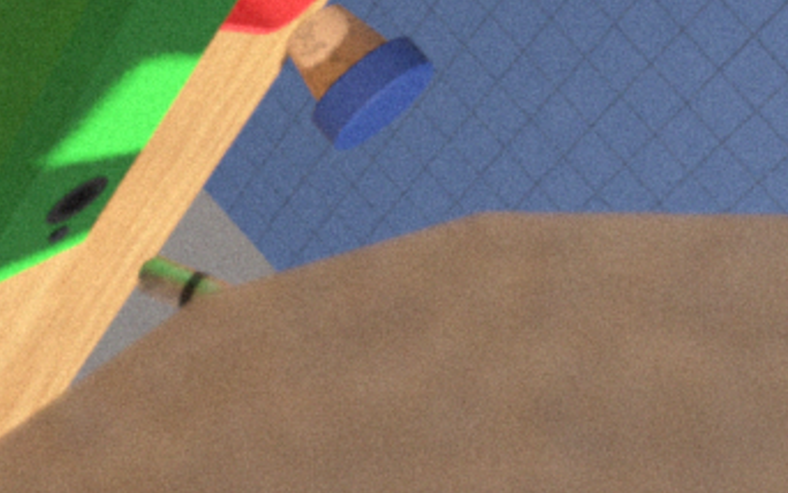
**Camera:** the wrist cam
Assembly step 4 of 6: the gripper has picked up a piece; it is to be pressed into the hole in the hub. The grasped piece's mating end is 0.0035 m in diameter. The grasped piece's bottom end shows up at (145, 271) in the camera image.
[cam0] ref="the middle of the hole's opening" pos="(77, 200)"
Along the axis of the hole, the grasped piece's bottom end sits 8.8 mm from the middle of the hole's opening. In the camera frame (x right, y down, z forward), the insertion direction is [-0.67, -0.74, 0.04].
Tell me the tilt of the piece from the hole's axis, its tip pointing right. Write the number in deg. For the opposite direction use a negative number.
-24
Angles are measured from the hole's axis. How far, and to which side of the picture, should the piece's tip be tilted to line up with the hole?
24° to the right
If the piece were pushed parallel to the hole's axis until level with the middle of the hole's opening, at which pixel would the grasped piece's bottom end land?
(75, 192)
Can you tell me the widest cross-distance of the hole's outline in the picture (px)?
50
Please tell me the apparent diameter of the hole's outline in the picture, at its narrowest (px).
15
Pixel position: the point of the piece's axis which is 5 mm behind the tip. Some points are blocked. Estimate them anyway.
(199, 294)
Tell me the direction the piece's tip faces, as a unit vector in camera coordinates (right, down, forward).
[-0.92, -0.37, 0.11]
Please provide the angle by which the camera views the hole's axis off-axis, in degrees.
72
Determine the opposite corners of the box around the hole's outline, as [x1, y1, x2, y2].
[56, 184, 97, 216]
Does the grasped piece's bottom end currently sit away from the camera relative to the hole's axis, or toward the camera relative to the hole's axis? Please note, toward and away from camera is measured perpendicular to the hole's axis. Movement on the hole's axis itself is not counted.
toward
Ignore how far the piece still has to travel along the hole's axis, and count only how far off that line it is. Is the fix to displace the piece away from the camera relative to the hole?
Yes
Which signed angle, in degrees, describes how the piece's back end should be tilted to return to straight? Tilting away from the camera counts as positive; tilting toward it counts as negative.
+13°
